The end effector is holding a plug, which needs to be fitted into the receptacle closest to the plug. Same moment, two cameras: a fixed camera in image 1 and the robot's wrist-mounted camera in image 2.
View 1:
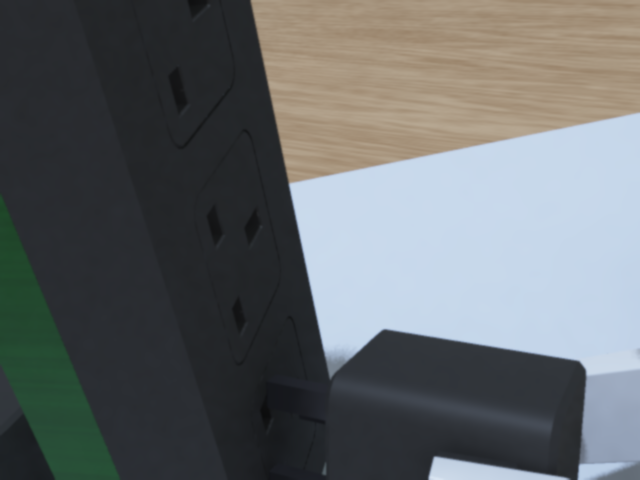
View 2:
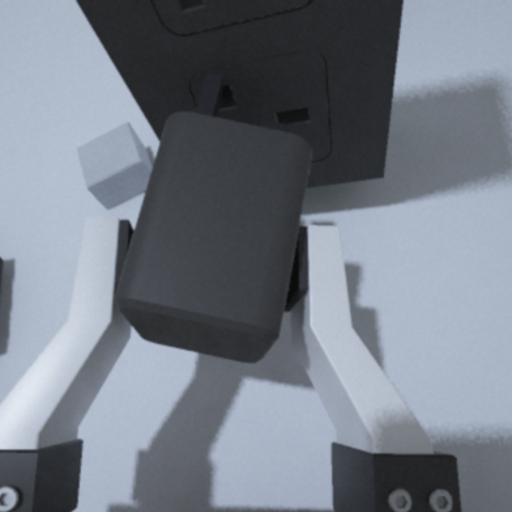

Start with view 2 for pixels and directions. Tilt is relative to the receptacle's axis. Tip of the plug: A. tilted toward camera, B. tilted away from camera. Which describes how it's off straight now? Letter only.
A

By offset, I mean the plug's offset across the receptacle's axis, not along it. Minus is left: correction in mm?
5.1 mm

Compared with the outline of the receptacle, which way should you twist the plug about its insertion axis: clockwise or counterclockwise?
Twist it counterclockwise.

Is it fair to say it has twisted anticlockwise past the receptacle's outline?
No

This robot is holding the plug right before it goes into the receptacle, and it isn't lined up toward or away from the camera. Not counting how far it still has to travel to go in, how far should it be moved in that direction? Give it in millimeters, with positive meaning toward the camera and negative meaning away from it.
-4.0 mm

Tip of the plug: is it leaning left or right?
Right.

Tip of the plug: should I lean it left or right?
Left.

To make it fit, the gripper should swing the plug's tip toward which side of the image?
Left
